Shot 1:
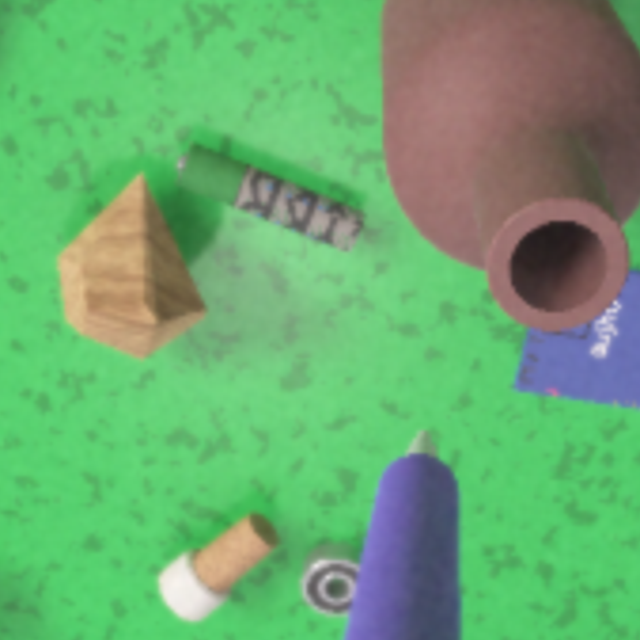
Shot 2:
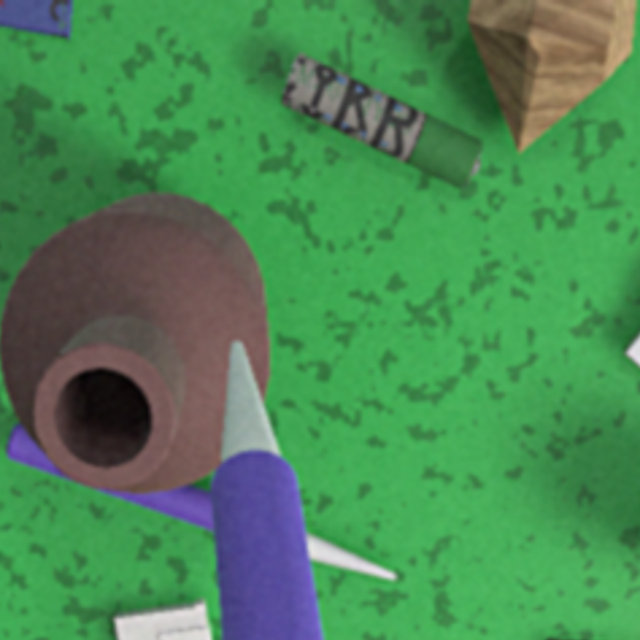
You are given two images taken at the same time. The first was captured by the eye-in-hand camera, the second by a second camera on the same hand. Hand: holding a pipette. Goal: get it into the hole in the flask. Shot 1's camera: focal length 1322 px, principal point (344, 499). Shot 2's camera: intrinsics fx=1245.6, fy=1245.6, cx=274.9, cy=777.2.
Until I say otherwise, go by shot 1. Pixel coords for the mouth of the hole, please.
(558, 267)

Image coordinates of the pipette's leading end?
(424, 435)

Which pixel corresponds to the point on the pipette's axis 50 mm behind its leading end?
(412, 545)

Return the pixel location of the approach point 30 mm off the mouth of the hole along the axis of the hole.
(587, 368)

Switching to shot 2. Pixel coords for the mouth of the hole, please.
(103, 418)

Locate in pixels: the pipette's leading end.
(236, 346)

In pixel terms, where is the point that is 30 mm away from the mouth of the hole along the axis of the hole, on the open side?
(76, 469)

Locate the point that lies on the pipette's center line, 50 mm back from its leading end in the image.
(268, 608)

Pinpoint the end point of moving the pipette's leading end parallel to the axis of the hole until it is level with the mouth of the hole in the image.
(238, 320)

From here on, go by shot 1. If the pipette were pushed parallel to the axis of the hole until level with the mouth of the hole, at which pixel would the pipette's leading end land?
(418, 349)

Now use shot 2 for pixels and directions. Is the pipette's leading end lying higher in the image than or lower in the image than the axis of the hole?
higher

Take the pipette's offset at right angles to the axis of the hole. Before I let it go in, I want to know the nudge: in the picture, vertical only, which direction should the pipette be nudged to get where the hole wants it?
Down

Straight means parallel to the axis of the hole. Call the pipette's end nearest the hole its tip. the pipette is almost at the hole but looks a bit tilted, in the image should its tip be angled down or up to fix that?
its tip should be angled down.

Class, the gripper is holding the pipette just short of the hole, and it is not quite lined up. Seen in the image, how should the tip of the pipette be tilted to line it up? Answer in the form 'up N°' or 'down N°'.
down 19°

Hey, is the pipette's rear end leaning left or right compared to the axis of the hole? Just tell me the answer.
right

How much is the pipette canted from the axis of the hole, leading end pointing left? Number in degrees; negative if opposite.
+4

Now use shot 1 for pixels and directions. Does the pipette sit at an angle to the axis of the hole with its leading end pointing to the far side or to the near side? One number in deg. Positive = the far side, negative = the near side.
+19

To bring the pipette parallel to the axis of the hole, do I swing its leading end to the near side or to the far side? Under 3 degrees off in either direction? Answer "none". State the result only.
near side

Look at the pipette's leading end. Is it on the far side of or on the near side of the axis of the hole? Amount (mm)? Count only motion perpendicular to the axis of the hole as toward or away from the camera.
far side, 8.8 mm

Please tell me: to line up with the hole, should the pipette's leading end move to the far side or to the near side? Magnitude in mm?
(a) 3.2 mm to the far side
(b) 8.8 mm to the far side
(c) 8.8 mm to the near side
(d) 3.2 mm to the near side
c
